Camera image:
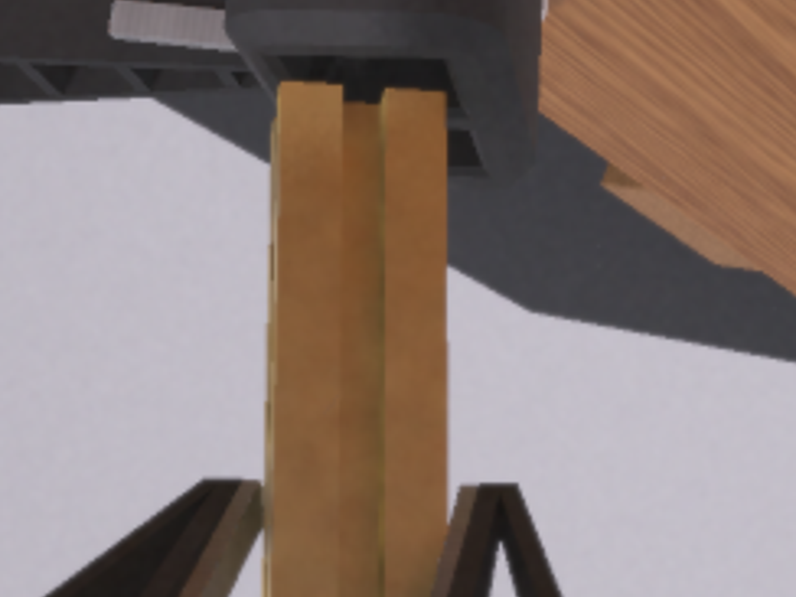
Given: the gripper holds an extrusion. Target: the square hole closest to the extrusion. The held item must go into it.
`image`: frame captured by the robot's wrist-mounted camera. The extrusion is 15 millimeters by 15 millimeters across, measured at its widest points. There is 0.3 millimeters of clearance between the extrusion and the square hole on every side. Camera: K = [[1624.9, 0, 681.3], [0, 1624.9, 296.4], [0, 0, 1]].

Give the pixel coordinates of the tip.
(355, 115)
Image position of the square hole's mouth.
(371, 88)
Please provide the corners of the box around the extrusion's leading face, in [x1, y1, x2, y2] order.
[270, 80, 445, 146]
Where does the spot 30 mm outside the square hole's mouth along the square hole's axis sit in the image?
(353, 392)
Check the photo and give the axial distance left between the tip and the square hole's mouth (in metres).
0.0033
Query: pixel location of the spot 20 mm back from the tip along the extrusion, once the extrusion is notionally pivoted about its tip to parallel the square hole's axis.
(343, 319)
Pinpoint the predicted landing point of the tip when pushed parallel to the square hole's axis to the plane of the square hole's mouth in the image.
(357, 83)
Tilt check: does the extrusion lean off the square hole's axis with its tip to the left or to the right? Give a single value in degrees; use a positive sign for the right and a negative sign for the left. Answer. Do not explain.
-3
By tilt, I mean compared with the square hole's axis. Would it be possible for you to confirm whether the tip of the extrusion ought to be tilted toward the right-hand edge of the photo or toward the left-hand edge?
It ought to be tilted toward the right-hand edge.
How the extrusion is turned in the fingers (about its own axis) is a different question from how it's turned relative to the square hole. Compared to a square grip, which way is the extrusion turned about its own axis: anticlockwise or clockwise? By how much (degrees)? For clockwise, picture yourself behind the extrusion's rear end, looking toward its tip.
16° clockwise
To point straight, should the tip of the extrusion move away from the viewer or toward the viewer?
toward
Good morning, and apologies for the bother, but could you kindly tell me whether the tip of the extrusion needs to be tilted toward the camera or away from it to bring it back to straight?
Toward
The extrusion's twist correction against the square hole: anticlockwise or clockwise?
The twist correction is anticlockwise.
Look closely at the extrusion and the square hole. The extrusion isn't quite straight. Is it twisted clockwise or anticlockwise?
clockwise
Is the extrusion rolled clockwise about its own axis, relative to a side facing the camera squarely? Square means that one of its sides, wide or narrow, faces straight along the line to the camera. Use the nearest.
Yes
